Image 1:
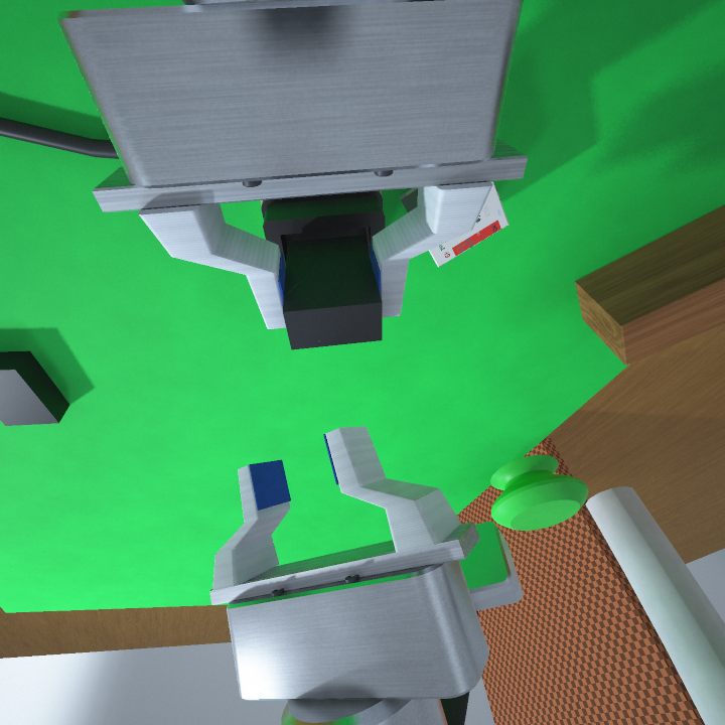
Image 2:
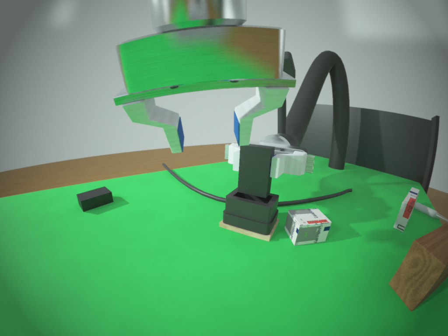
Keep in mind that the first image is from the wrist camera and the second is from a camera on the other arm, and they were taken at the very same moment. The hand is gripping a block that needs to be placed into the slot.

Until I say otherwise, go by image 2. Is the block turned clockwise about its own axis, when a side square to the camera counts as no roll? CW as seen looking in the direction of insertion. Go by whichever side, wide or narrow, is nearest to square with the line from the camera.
yes

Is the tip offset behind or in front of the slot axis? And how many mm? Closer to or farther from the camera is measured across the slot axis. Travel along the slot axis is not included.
behind, 1.6 mm

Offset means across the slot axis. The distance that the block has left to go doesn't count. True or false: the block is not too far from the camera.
False
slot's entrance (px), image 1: [328, 255]
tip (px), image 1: [327, 255]
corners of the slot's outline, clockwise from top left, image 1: [280, 234], [370, 227], [371, 274], [289, 281]
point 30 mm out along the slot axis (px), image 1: [332, 293]
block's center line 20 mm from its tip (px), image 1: [330, 280]
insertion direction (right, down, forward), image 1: [-0.12, -0.68, 0.72]
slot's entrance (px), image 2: [253, 195]
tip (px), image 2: [253, 192]
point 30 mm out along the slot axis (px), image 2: [255, 168]
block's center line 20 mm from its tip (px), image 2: [255, 174]
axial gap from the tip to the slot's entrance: 3.4 mm
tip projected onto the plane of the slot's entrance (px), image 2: [253, 195]
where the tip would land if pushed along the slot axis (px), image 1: [327, 252]

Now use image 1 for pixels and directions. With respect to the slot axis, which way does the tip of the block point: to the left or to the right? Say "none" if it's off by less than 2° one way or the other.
none

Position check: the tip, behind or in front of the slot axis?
in front

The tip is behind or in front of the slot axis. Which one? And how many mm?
in front, 1.6 mm
